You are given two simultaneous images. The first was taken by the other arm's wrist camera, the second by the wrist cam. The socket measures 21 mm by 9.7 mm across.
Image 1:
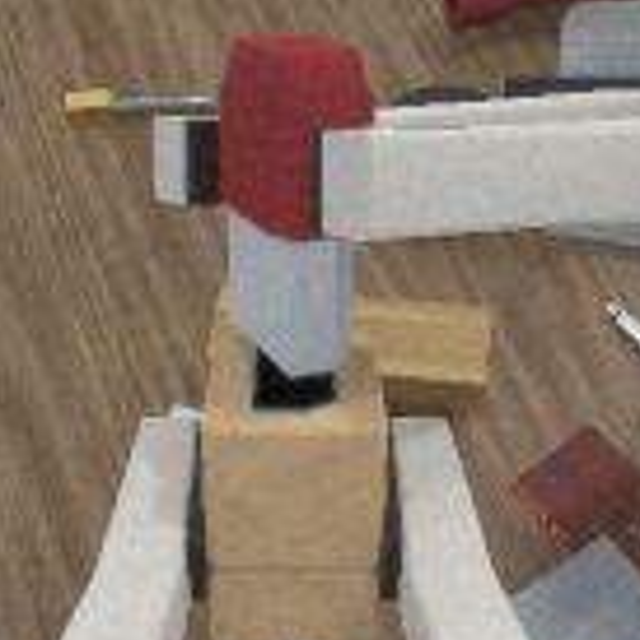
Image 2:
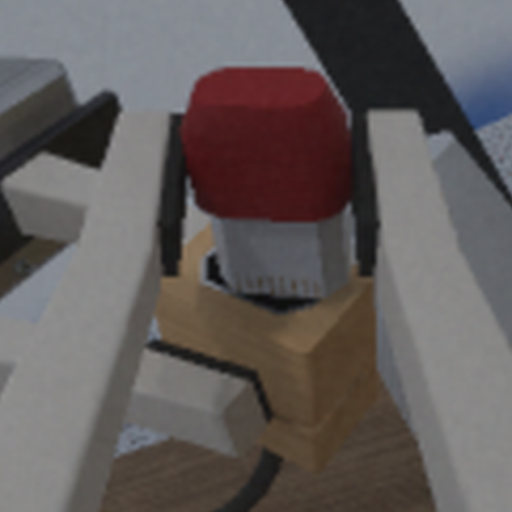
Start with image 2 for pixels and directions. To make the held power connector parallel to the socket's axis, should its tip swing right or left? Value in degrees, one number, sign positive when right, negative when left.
-1.1
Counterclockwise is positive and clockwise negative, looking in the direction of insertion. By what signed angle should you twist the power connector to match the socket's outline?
-23.0°
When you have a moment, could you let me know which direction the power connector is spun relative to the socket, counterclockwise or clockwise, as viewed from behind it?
Counterclockwise
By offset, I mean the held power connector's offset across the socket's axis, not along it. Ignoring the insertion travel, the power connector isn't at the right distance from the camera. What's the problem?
It's too close to the camera.
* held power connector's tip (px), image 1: (292, 342)
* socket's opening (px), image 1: (294, 375)
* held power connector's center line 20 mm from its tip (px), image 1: (293, 182)
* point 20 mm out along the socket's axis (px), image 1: (294, 213)
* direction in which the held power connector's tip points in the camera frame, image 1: [-0.01, 0.87, 0.49]
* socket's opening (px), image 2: (259, 277)
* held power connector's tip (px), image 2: (284, 276)
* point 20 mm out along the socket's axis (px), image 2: (246, 179)
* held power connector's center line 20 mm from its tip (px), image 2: (270, 174)
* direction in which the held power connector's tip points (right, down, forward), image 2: [0.11, 0.80, 0.60]
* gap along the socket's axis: 2.4 mm
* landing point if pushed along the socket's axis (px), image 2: (286, 287)
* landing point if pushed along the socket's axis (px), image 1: (292, 360)
